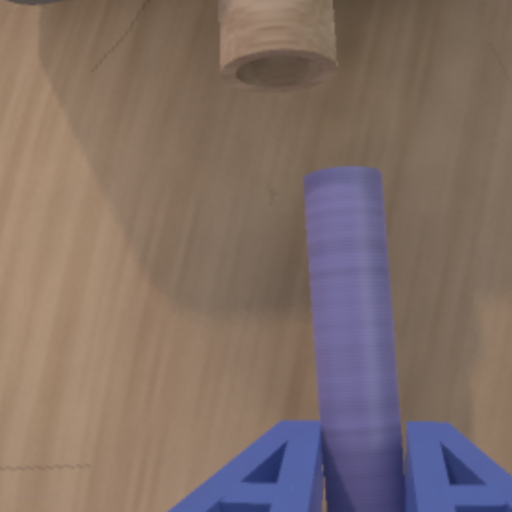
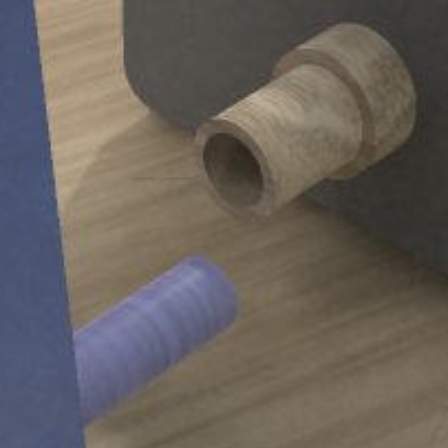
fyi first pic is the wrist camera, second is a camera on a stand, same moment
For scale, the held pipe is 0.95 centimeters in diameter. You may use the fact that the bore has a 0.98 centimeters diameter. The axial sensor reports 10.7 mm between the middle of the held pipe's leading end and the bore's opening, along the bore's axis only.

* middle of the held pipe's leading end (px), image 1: (342, 176)
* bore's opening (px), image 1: (279, 72)
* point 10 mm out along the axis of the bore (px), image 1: (283, 156)
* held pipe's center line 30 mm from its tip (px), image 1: (360, 427)
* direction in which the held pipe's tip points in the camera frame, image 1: [-0.07, -1.00, 0.07]
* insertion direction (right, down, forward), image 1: [-0.07, -1.00, 0.07]
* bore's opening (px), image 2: (233, 171)
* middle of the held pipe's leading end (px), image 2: (208, 292)
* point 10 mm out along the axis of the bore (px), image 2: (175, 207)
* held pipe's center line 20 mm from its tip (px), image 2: (88, 374)
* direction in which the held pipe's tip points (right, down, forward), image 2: [0.69, -0.54, 0.48]
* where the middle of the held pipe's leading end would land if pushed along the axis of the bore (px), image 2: (268, 252)
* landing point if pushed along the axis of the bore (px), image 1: (336, 93)
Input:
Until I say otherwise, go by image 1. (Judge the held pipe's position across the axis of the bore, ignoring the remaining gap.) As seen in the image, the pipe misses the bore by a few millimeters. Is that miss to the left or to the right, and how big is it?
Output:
To the right, 6.6 mm
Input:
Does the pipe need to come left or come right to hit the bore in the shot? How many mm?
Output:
Left, 6.6 mm
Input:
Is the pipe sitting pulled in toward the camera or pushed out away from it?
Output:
Pushed out away from the camera, 8.4 mm.
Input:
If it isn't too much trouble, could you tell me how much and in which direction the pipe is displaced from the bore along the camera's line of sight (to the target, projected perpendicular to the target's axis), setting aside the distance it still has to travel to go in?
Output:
8.4 mm away from the camera
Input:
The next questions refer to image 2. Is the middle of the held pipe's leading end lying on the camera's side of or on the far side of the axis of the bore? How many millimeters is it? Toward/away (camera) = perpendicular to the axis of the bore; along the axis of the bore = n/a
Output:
far side, 2.5 mm
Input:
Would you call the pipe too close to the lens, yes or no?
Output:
No
